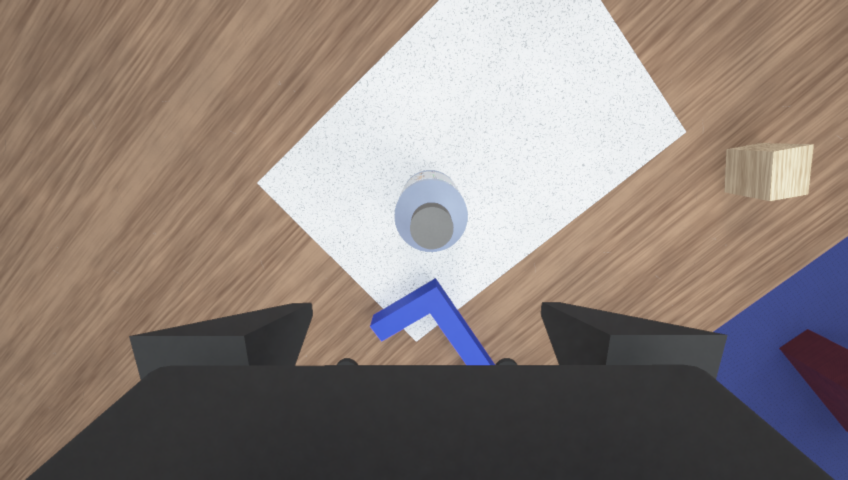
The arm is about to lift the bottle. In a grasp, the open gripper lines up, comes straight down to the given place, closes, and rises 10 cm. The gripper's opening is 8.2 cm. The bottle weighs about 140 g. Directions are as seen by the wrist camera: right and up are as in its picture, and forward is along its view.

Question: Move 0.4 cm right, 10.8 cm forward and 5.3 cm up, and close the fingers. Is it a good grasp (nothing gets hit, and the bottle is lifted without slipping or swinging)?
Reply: No

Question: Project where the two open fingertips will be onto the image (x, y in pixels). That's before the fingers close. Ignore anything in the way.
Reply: (370, 198) and (494, 197)

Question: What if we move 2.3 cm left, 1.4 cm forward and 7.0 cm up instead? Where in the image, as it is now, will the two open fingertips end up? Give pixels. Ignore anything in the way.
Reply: (267, 126) and (472, 125)

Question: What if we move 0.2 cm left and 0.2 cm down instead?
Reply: (306, 313) and (535, 313)

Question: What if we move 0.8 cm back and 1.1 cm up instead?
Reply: (305, 279) and (549, 278)

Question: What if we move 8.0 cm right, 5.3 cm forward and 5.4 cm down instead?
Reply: (502, 395) and (665, 395)
